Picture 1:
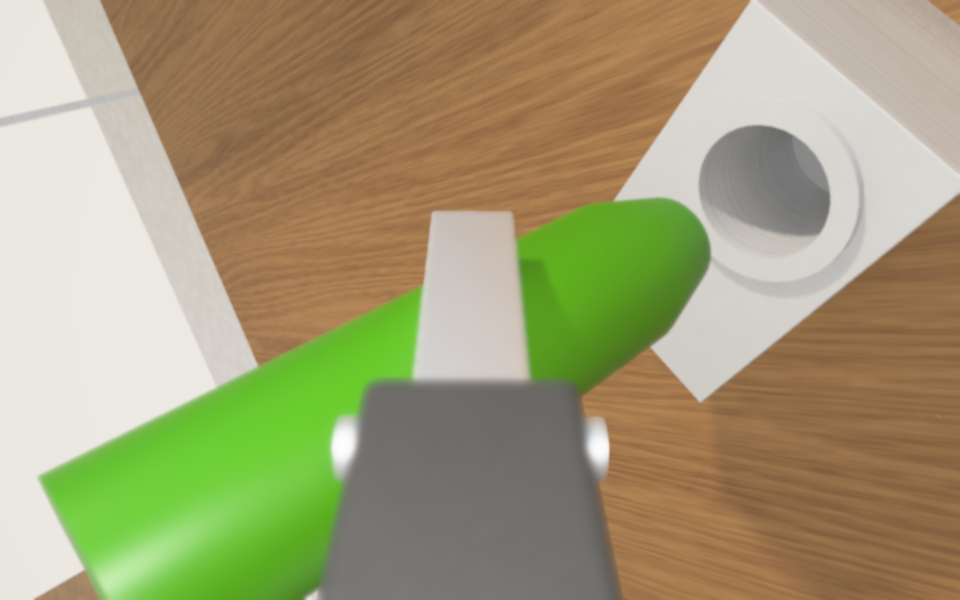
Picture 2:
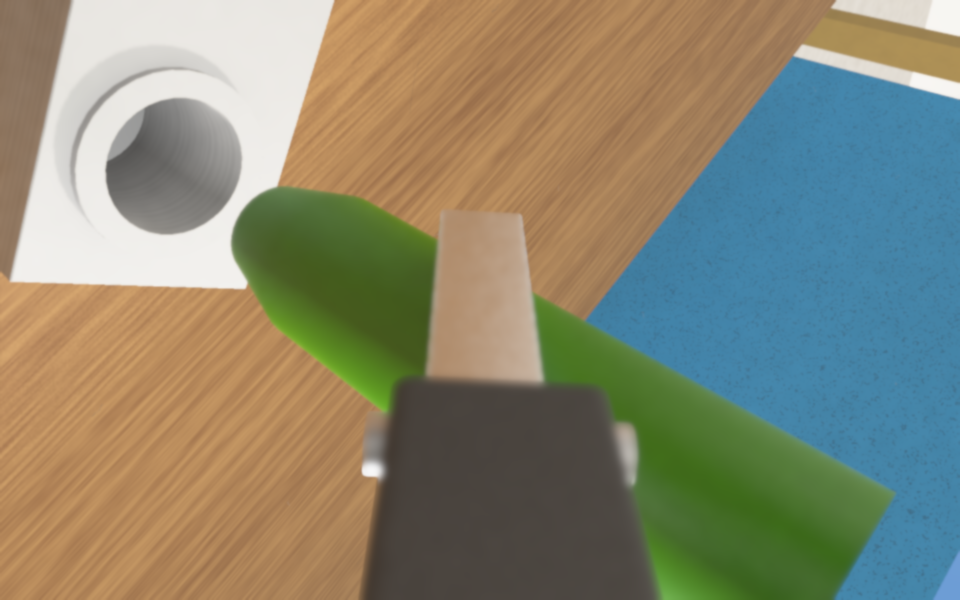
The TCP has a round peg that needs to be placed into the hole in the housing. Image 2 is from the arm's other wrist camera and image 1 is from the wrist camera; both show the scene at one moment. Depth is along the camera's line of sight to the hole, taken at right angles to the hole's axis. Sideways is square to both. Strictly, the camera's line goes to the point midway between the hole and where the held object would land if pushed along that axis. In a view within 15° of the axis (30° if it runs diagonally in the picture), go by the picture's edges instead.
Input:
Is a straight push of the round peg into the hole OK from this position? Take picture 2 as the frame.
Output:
Yes. It's lined up and straight, so push it straight in.

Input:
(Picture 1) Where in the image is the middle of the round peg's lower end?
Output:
(666, 244)

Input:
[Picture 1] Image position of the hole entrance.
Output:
(759, 194)

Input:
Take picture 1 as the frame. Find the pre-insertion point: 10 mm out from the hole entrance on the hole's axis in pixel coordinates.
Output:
(737, 207)

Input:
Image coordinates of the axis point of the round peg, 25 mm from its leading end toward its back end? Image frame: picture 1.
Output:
(587, 292)

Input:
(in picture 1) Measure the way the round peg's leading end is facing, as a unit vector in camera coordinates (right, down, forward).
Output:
[0.72, -0.39, 0.57]

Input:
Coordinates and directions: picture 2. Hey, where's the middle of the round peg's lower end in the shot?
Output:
(275, 233)

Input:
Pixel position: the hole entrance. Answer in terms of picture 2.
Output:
(178, 168)

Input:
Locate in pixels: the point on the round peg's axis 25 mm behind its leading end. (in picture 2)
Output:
(355, 286)

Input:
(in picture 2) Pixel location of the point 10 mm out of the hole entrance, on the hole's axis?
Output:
(202, 184)

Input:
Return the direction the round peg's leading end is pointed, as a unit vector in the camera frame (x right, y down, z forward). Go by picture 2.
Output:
[-0.73, -0.43, 0.53]

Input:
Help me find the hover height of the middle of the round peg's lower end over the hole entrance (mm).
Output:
36.5

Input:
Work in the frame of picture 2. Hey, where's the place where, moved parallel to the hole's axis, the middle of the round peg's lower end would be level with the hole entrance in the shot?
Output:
(181, 171)

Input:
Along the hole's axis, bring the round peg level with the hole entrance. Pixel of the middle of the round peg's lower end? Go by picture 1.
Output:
(758, 190)

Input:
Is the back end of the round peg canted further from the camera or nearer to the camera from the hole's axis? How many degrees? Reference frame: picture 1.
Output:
0°
